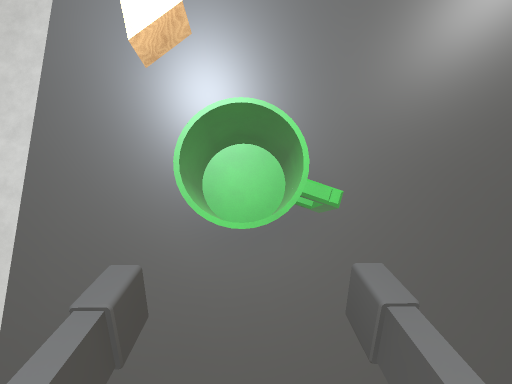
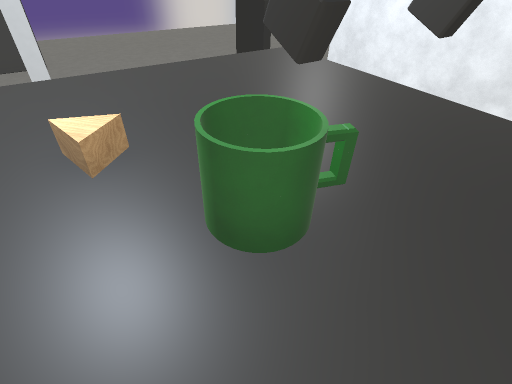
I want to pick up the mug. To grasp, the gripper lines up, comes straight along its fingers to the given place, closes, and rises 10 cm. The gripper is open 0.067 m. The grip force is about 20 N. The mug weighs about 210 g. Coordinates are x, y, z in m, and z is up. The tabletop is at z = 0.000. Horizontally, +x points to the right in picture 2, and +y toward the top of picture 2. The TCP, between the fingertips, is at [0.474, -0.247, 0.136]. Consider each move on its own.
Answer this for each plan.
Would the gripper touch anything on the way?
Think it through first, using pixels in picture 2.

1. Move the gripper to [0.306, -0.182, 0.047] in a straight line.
Path of the gripper's tip: [371, 30] to [79, 145]
Height above the table: 0.136 m to 0.047 m
After 0.127 m, a finger hits the mug at [204, 112].
Answer: Yes.

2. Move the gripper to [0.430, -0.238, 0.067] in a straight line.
Path of the gripper's tip: [371, 30] to [252, 169]
Height above the table: 0.136 m to 0.067 m
After 0.068 m, a finger hits the mug at [319, 138].
Answer: Yes.
